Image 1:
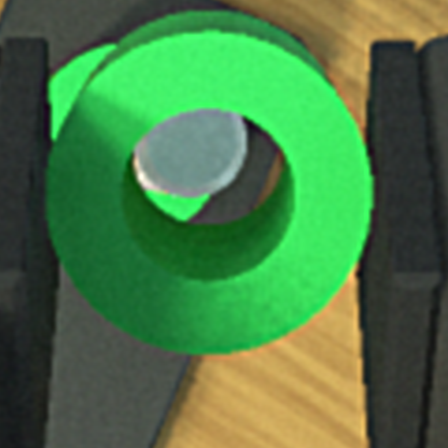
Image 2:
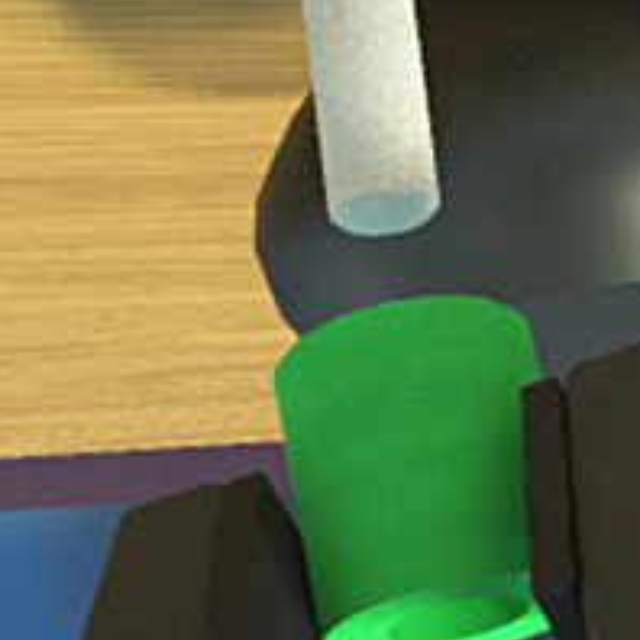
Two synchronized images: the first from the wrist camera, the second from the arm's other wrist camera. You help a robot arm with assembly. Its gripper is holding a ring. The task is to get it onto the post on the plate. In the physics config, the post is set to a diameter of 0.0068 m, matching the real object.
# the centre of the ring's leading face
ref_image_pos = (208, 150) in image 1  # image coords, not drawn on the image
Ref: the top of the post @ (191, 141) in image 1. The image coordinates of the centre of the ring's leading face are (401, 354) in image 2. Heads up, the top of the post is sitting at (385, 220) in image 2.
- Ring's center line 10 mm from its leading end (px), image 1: (208, 175)
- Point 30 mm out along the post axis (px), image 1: (265, 140)
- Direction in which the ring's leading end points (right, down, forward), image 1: [-0.01, -0.11, 0.99]
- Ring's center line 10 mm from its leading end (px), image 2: (434, 509)
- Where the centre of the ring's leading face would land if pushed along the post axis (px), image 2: (383, 217)
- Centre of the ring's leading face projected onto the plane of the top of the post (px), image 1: (191, 149)

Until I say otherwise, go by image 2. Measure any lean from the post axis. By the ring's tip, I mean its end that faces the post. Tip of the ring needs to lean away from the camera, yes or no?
No

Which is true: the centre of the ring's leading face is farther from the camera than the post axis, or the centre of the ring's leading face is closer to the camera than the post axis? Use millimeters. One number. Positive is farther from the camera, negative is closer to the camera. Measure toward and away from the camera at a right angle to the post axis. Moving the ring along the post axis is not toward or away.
-1
